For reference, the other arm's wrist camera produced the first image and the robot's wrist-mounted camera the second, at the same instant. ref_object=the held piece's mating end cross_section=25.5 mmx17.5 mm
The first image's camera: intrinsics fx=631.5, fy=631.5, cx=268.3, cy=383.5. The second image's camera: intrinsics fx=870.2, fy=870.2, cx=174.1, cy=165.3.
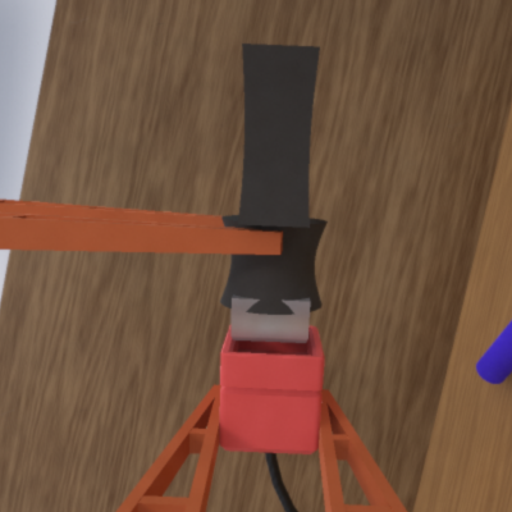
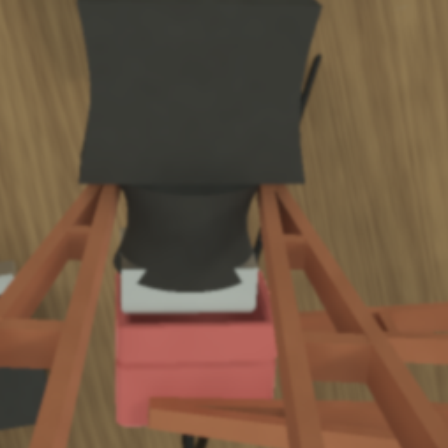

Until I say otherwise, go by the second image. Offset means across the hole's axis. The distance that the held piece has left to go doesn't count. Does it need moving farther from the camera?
Yes.

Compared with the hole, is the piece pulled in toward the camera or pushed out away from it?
Pulled in

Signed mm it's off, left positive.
1.9 mm

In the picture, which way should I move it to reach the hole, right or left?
right

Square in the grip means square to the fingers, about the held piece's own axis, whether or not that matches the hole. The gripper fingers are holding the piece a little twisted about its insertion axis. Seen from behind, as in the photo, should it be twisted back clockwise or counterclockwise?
Clockwise

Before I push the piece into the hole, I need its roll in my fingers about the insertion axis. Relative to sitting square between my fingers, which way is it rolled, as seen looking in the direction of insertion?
Counterclockwise

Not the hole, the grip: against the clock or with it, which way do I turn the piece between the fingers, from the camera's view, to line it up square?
with
